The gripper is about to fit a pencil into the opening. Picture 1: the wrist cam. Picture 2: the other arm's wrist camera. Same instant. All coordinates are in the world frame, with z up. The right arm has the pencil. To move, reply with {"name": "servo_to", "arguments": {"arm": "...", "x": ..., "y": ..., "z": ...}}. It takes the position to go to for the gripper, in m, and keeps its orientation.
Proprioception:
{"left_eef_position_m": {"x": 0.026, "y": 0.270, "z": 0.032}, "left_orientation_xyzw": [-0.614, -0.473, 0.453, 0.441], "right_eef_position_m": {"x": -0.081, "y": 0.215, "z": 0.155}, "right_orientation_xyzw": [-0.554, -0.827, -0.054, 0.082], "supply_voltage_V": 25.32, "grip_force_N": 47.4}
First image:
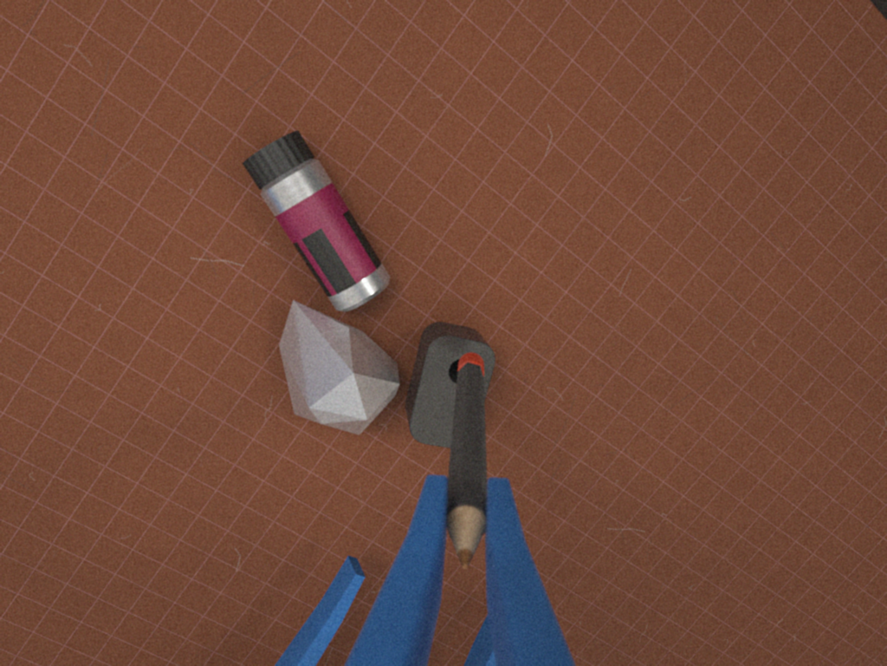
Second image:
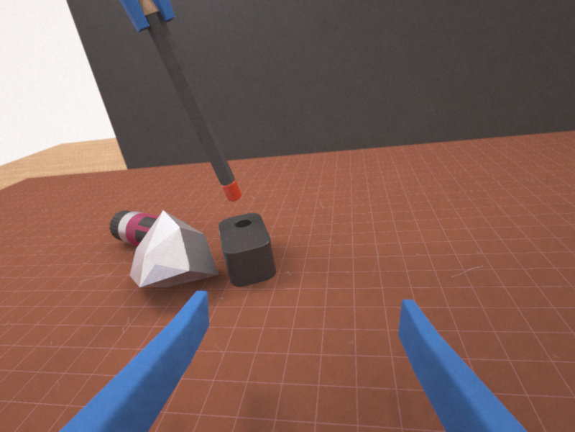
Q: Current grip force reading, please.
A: 47.4 N

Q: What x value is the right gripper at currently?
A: -0.081 m
